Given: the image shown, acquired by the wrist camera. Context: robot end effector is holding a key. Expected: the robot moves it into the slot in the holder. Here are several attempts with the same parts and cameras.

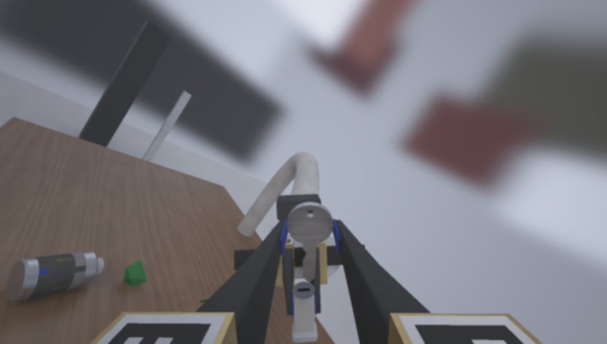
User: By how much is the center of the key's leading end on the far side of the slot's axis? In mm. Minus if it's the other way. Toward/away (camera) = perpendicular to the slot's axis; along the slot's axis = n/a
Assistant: -2
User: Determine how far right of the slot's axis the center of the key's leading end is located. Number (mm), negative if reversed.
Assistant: +3
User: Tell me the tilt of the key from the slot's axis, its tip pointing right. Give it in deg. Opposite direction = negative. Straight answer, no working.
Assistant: -2

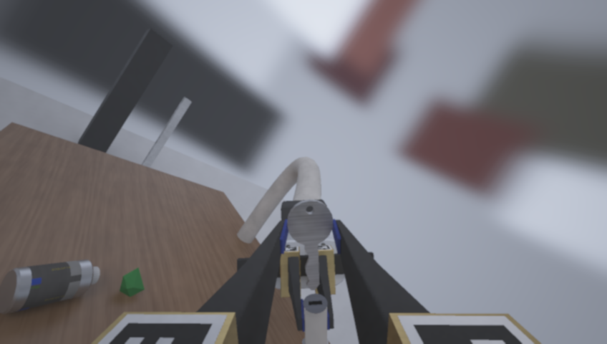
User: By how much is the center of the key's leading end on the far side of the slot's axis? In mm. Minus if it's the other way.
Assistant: 0
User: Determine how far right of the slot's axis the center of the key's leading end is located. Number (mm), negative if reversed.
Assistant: -1
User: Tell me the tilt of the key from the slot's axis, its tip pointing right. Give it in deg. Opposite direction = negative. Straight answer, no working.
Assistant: +1

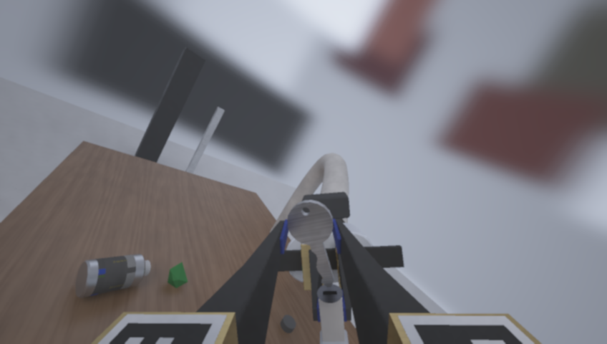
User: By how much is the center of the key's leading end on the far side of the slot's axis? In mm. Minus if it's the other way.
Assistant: +3
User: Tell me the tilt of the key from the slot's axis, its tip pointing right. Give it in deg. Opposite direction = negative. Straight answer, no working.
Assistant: +11

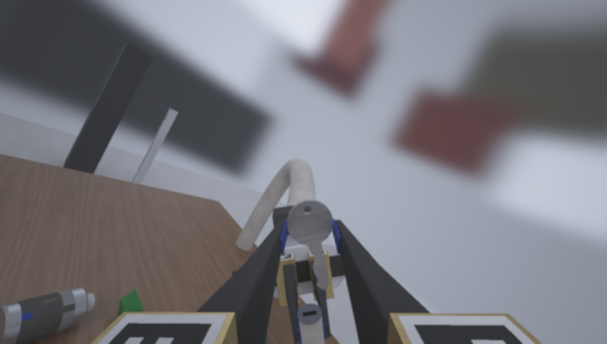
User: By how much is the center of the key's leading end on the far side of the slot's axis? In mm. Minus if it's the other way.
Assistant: +2
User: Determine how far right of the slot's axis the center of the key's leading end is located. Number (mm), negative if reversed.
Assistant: +9
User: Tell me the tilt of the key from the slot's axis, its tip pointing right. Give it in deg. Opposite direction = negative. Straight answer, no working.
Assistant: +5

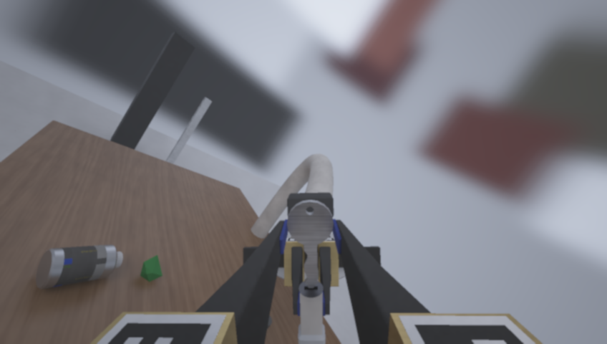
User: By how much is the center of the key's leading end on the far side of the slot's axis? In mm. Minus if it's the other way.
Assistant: 0
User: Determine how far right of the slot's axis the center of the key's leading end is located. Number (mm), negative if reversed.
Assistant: 0
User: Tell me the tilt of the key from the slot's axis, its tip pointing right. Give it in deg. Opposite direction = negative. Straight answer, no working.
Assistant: 0

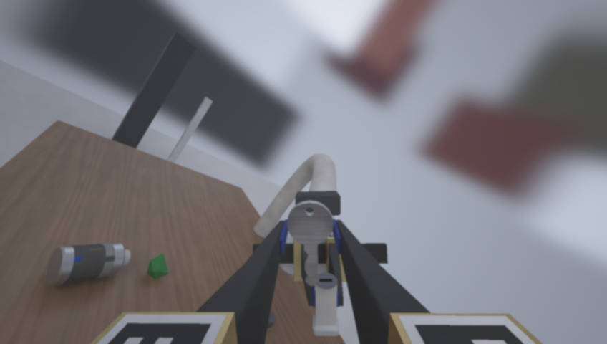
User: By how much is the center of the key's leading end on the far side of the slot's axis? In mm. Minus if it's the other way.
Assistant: -4
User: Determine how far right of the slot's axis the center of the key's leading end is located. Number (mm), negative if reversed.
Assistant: -7
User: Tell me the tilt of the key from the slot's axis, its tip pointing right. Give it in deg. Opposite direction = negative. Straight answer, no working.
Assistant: +1

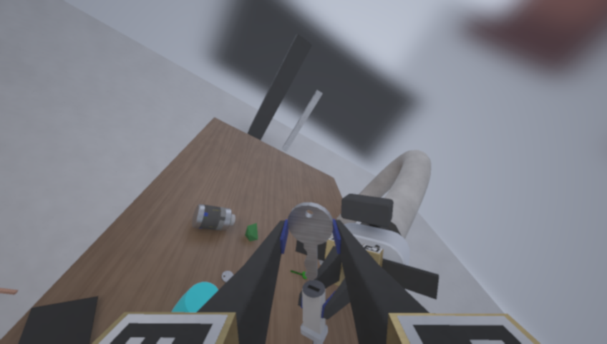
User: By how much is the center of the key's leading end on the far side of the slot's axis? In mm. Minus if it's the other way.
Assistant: -1
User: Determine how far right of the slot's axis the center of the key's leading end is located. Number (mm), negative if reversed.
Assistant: -1

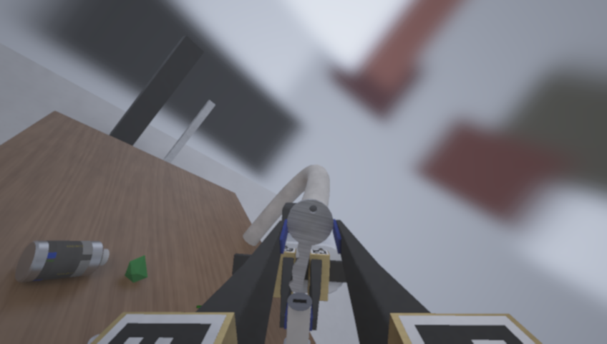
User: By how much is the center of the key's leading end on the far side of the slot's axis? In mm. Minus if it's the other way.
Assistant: -3
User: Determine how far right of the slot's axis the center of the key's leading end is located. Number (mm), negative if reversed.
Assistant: -3
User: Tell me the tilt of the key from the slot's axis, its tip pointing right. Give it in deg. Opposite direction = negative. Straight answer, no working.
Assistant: -9
